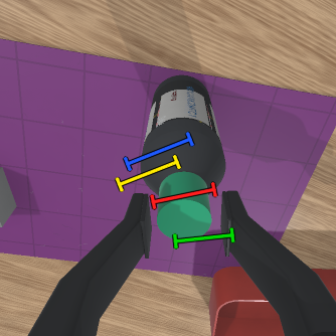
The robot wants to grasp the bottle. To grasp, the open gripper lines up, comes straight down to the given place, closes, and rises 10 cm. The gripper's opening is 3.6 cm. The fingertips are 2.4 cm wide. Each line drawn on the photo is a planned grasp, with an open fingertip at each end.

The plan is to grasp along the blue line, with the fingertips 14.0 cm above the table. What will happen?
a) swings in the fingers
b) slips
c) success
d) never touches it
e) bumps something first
d
